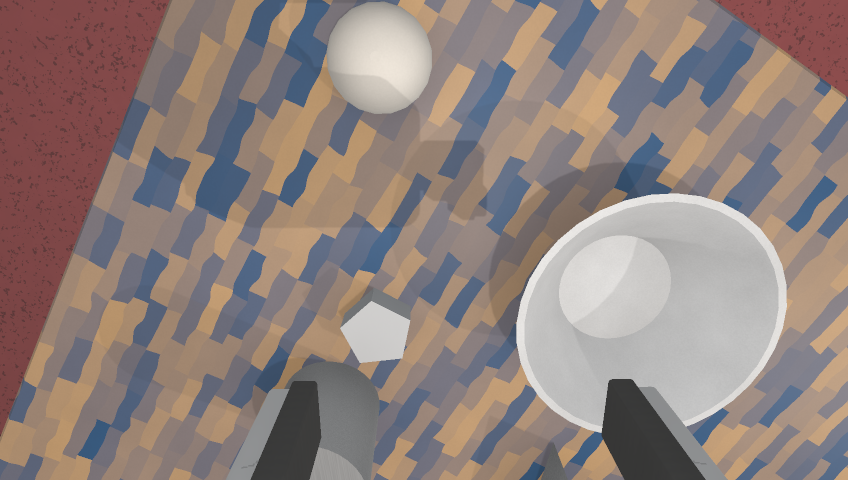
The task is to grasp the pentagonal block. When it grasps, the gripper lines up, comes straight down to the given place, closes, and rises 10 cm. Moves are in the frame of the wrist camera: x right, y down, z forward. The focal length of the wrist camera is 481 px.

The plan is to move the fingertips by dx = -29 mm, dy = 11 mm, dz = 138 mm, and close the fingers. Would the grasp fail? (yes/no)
no

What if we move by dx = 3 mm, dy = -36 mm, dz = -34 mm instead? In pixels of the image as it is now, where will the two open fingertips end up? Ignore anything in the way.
(294, 264) and (702, 263)

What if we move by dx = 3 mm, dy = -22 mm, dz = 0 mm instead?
(334, 318) and (618, 316)

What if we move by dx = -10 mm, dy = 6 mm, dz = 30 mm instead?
(308, 393) and (533, 391)
